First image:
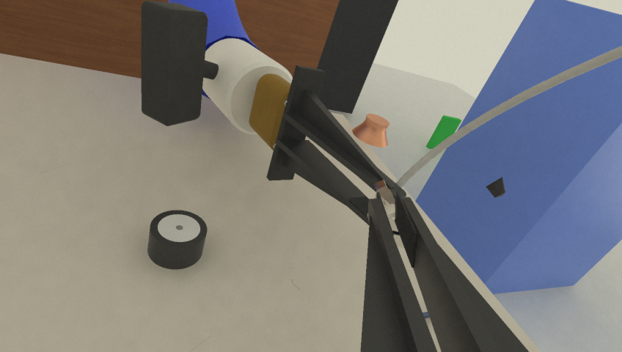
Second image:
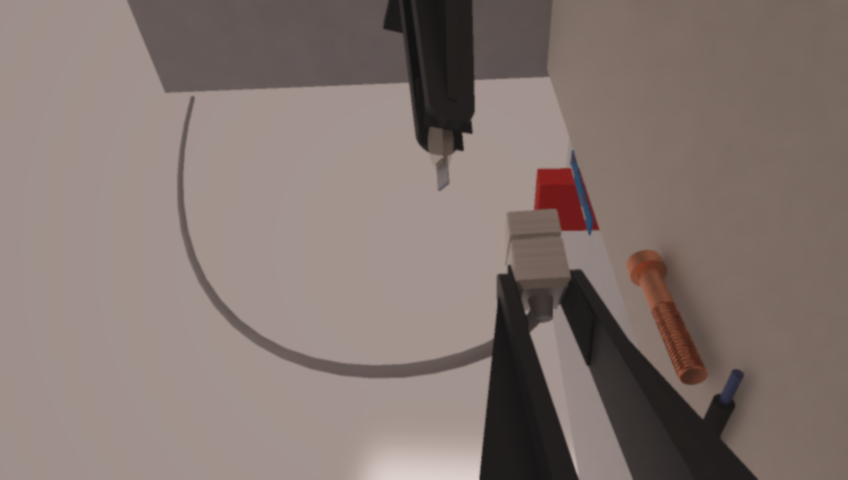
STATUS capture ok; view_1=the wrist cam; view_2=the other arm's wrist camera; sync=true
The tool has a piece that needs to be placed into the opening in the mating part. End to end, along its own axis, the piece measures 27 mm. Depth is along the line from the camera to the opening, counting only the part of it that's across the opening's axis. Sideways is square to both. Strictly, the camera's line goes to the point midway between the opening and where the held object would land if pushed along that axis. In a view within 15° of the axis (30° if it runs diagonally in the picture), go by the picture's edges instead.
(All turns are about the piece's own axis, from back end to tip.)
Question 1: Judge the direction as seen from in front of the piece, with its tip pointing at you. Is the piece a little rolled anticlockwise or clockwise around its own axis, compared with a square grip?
Clockwise

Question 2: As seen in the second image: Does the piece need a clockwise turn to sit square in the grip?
No

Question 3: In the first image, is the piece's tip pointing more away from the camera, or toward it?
Away

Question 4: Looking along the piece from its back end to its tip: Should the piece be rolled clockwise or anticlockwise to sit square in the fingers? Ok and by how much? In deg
Clockwise, 22.1 deg

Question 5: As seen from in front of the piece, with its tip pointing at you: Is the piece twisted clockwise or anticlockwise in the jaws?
Clockwise
